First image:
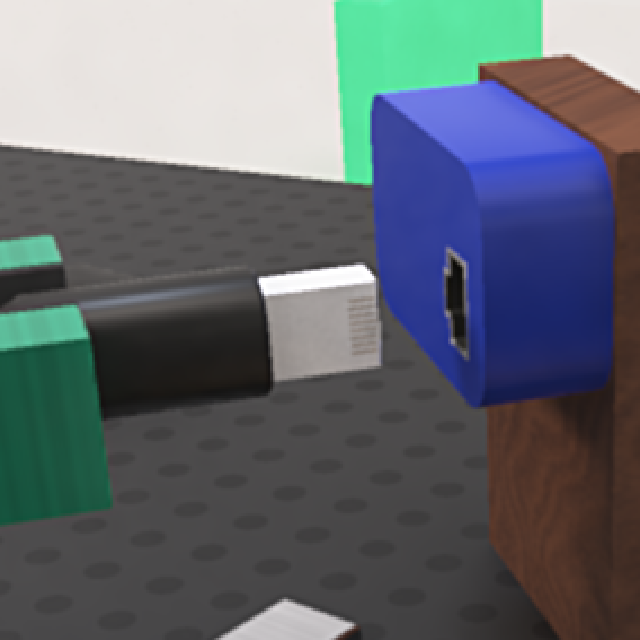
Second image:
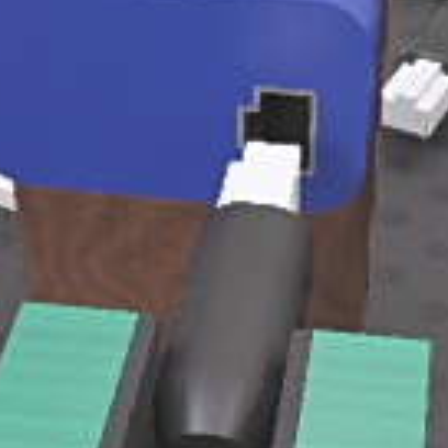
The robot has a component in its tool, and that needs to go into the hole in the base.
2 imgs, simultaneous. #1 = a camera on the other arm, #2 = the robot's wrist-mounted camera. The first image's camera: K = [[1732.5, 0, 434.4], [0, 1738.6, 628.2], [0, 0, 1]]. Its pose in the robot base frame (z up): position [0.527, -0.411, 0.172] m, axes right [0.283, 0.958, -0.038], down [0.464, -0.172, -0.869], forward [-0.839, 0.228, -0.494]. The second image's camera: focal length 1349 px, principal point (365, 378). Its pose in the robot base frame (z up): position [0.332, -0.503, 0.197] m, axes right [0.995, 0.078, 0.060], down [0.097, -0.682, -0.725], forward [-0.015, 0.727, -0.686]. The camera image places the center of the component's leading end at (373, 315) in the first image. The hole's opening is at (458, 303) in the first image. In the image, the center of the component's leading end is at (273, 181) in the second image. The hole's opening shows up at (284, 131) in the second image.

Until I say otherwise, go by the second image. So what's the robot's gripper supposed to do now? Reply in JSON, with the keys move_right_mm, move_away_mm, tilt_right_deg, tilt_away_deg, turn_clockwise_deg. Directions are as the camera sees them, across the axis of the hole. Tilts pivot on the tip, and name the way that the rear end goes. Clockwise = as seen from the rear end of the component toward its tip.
{"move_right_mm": 0.0, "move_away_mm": 0.0, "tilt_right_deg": 0, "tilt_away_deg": 0, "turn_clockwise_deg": 0}
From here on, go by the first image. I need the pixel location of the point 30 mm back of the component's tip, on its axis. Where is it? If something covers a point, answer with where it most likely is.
(145, 346)
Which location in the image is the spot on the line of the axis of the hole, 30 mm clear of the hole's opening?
(235, 334)
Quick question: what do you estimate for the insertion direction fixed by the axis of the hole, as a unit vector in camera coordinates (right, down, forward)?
[0.96, -0.17, 0.23]
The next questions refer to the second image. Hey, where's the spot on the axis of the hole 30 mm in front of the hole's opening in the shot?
(254, 270)
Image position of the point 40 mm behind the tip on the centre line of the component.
(225, 397)
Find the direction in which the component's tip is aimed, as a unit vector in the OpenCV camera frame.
[0.08, -0.68, 0.73]
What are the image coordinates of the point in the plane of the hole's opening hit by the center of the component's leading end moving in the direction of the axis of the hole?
(284, 132)
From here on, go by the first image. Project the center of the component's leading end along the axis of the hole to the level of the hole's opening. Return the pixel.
(458, 303)
